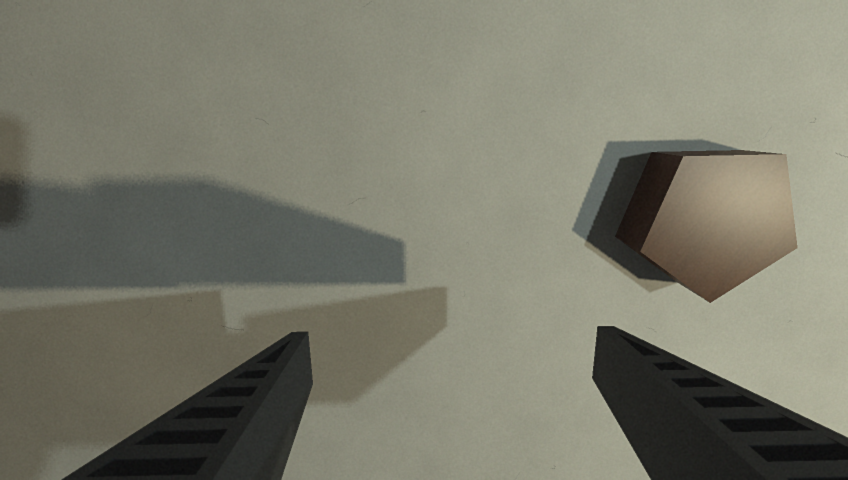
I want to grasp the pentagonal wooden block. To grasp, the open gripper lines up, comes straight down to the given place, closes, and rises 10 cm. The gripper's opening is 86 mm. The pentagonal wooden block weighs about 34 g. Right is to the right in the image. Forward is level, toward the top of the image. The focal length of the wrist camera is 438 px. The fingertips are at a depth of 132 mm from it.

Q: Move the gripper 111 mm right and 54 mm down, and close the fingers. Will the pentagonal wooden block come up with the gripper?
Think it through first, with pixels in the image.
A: Open fingertips: (602, 289) and (803, 285)
Their height above the table: 13 mm
Way in: clear.
The fingers overlap it by 10 mm from their tips.
They meet a corner or a slope.
That's too steep for friction to hold.
Answer: No

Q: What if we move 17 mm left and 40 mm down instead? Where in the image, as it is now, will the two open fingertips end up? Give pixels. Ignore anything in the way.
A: (291, 304) and (511, 300)

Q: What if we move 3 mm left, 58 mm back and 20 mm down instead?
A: (325, 466) and (550, 461)

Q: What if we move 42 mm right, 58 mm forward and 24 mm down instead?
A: (445, 156) and (712, 153)

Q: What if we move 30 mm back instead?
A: (316, 443) and (583, 437)

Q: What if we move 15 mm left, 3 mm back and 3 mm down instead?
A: (263, 362) and (540, 357)

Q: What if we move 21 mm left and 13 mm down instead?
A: (256, 338) and (517, 333)
